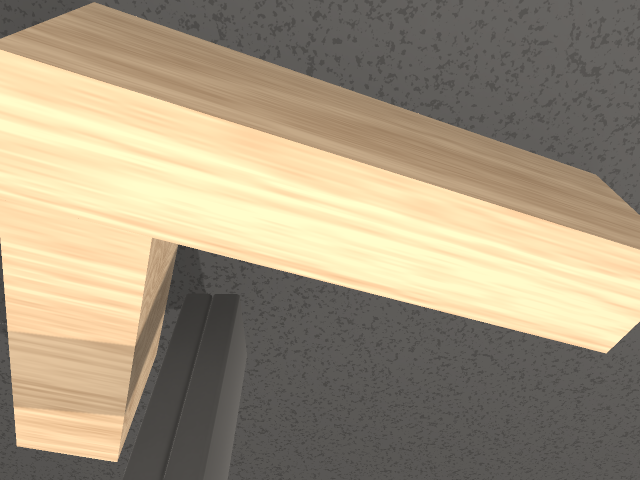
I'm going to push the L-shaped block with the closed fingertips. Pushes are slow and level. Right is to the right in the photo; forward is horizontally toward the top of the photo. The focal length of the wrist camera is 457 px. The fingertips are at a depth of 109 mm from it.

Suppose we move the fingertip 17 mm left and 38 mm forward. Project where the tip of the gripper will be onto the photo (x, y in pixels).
(100, 181)

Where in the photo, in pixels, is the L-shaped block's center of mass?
(248, 235)

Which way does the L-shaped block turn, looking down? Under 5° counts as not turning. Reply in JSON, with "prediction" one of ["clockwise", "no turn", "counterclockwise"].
{"prediction": "clockwise"}

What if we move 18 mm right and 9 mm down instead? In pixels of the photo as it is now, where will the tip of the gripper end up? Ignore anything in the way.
(294, 297)

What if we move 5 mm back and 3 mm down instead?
(223, 330)

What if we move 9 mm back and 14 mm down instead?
(231, 312)
